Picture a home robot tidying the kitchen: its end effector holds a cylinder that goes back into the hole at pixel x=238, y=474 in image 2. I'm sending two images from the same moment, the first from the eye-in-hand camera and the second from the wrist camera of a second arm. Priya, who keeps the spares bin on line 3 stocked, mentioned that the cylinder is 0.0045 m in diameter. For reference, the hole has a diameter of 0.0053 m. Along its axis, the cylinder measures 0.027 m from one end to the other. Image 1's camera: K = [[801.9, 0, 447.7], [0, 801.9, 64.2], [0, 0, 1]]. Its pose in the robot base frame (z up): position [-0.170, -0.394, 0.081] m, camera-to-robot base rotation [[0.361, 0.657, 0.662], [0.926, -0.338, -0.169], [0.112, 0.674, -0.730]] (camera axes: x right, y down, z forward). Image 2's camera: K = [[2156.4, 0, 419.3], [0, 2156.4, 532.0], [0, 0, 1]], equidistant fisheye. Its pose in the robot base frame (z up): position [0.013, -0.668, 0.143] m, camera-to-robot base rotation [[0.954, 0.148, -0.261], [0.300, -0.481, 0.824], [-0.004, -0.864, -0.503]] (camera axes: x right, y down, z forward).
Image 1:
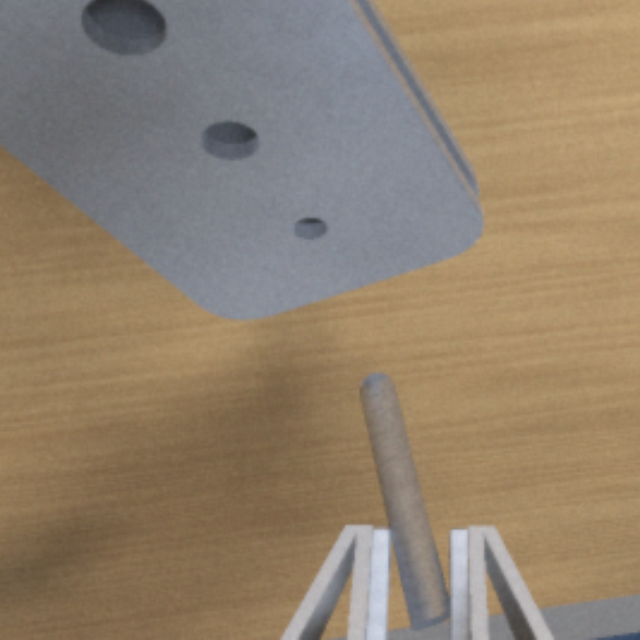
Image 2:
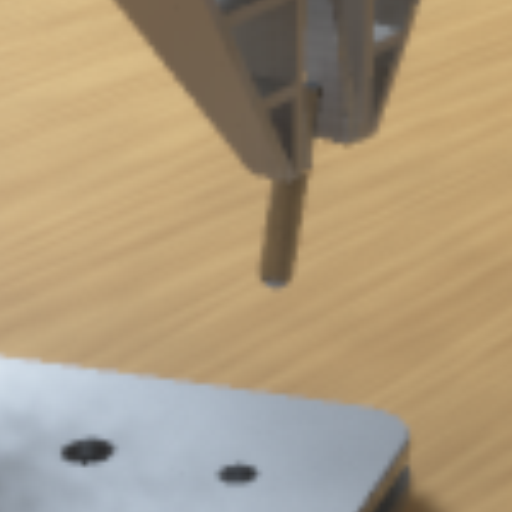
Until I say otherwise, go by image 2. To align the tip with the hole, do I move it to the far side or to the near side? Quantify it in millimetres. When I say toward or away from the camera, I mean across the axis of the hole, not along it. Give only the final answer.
Near side, 6.2 mm
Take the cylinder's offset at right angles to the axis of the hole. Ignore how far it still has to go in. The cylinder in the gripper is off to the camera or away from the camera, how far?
Away from the camera, 6.2 mm.
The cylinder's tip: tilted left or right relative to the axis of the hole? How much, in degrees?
Left, 10°
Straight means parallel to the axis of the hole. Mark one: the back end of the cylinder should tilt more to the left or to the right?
left
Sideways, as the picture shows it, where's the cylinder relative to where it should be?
Too far right
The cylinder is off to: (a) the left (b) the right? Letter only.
b
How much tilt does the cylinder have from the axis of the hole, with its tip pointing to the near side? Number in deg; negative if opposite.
+5
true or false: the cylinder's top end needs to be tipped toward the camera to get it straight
true
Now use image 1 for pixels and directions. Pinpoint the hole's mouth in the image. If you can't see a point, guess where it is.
[309, 228]
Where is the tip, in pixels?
[373, 374]
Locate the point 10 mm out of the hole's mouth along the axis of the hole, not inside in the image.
[308, 288]
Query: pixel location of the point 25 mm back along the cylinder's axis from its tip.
[427, 600]
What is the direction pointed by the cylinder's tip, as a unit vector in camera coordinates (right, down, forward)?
[-0.29, -0.70, 0.65]
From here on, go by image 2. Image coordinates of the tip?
[273, 287]
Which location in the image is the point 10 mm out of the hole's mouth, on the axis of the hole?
[234, 405]
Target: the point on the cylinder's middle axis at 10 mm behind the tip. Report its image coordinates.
[284, 213]
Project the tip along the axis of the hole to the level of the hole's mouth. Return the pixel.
[279, 449]
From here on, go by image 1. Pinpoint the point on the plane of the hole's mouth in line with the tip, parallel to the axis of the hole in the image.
[366, 222]
